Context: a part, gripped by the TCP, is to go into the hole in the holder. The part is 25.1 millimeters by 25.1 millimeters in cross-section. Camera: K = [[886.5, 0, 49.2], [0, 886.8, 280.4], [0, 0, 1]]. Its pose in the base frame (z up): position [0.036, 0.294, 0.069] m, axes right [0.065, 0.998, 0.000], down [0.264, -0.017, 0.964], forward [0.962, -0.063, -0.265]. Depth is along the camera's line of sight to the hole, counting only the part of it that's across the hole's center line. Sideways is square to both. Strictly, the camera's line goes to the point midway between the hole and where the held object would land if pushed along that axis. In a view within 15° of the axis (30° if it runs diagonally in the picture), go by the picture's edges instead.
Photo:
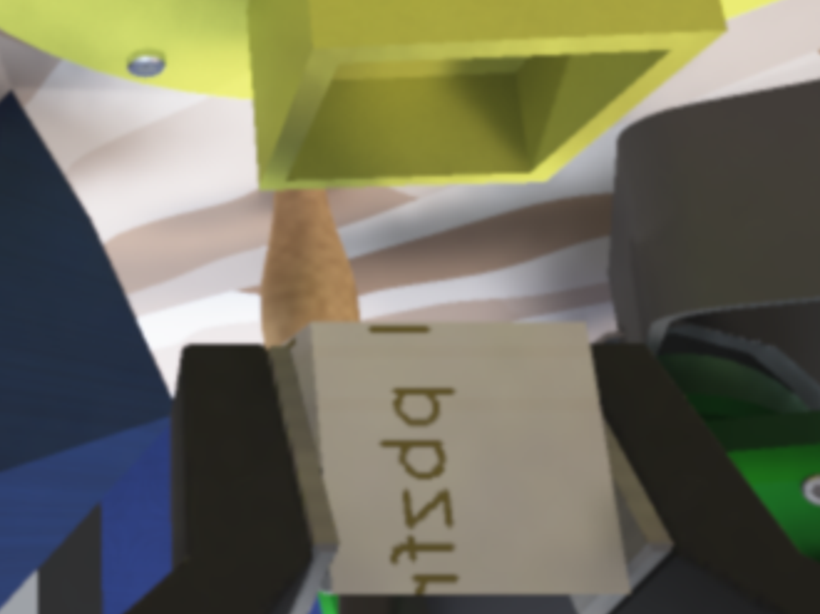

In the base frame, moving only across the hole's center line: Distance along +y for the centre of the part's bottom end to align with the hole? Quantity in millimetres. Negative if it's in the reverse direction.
6
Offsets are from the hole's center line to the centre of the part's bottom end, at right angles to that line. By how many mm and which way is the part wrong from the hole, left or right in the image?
7 mm left
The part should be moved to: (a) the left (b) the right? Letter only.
b
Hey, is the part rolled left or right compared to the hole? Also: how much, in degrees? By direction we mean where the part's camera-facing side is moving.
right, 5°
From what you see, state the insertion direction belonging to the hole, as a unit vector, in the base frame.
[0.00, 0.00, -1.00]
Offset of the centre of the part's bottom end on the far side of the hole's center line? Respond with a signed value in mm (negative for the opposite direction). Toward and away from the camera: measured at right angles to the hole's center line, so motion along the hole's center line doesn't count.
2
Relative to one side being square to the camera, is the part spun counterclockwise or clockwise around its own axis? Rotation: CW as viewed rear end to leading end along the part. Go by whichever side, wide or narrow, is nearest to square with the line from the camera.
clockwise
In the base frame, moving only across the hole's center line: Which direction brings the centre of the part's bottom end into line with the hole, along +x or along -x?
-x
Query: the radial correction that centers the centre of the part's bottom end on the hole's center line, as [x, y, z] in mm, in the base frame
[-4.3, 6.4, 0.0]
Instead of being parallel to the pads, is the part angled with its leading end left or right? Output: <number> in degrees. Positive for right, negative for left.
0
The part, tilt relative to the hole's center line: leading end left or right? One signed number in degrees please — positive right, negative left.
0
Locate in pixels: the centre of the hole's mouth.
[447, 125]
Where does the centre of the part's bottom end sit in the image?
[396, 347]
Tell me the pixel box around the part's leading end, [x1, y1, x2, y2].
[250, 321, 585, 368]
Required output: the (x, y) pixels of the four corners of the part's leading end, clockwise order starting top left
[250, 368], [310, 321], [585, 321], [462, 368]
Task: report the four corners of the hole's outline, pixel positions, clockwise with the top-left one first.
[338, 63], [672, 49], [530, 173], [285, 181]
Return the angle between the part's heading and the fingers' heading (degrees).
30°
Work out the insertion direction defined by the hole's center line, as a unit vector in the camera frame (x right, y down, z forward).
[0.00, -0.96, 0.26]
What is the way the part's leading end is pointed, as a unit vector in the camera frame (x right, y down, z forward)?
[0.00, -0.96, 0.26]
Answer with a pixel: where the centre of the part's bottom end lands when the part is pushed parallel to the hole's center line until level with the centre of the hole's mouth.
[374, 144]
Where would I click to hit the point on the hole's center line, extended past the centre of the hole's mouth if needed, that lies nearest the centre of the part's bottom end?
[475, 338]
